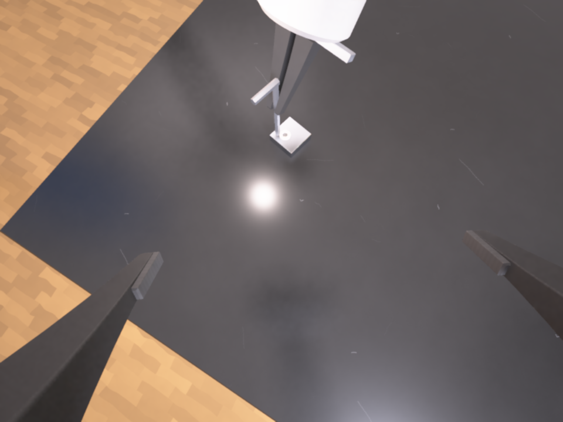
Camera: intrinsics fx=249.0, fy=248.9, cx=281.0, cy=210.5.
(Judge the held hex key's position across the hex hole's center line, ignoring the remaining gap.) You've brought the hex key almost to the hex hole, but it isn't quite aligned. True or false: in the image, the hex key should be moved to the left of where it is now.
False
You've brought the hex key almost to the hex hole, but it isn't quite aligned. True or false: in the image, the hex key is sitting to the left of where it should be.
True
